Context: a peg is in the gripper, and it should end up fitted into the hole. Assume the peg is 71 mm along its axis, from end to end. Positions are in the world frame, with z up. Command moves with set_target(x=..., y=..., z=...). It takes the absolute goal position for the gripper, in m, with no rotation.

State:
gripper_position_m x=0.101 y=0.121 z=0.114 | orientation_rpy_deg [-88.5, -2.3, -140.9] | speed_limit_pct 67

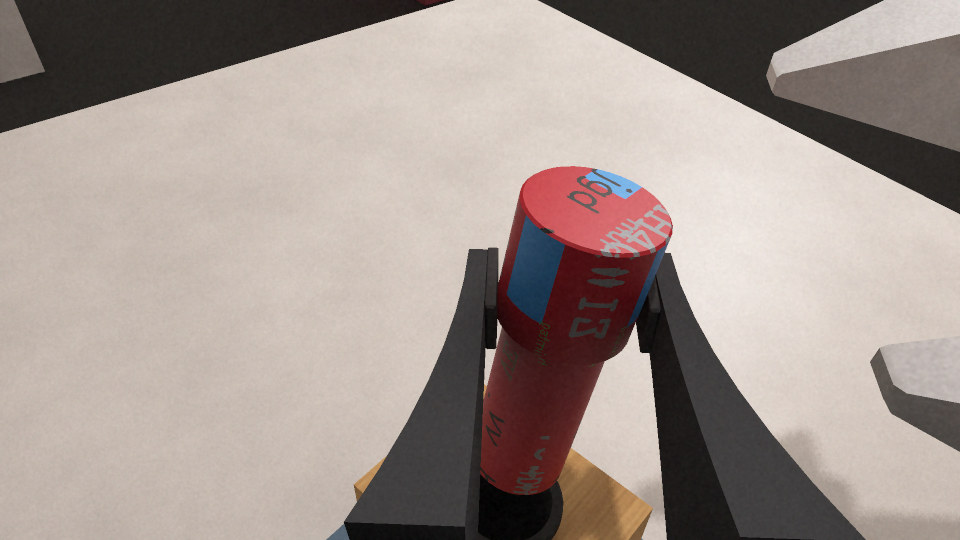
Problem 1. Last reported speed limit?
67%
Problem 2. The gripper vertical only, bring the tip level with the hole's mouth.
set_target(x=0.101, y=0.121, z=0.101)
